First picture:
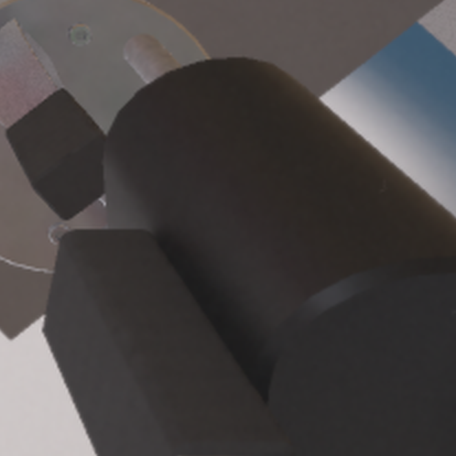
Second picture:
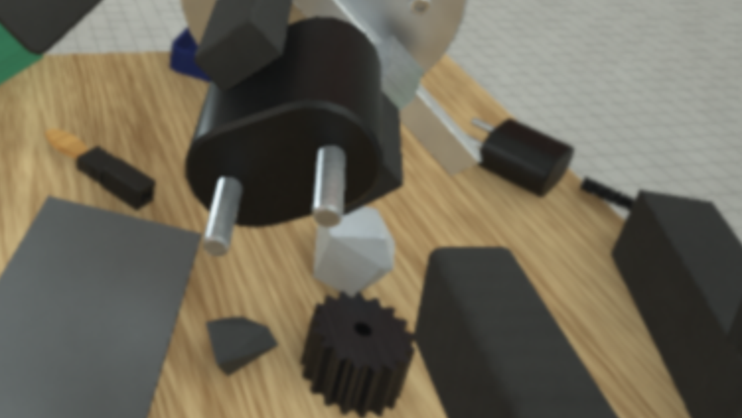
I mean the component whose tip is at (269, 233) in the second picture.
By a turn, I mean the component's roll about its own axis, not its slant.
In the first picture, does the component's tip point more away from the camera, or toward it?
Away

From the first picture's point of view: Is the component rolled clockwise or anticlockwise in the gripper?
Anticlockwise

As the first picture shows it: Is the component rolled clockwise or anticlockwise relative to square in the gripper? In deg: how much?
Anticlockwise, 14°

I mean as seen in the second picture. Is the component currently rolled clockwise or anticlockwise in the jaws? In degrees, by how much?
Clockwise, 14°

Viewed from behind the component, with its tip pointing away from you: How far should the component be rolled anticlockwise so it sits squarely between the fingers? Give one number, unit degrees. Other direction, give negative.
-14
